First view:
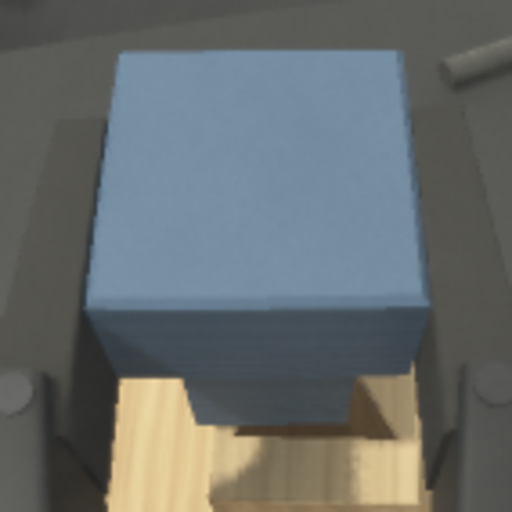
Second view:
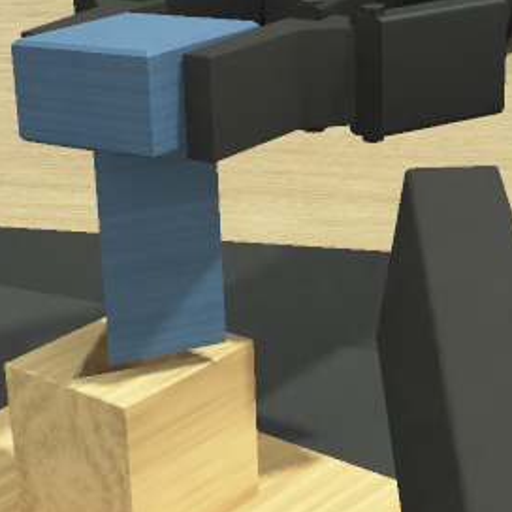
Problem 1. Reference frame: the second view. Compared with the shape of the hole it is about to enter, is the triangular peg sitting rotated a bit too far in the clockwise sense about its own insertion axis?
No
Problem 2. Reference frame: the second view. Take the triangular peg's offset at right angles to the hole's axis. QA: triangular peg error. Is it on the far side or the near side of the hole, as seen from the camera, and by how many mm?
Near side, 5.8 mm
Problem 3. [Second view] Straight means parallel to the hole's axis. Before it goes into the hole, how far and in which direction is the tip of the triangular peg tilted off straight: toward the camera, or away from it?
2.5° toward the camera
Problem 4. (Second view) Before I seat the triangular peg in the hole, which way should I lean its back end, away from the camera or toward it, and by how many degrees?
Toward the camera, by 2.5 degrees.
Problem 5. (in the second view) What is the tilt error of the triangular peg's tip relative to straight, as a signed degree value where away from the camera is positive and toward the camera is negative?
-2.5°
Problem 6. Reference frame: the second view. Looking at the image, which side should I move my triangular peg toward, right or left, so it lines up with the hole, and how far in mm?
Left, 6.1 mm
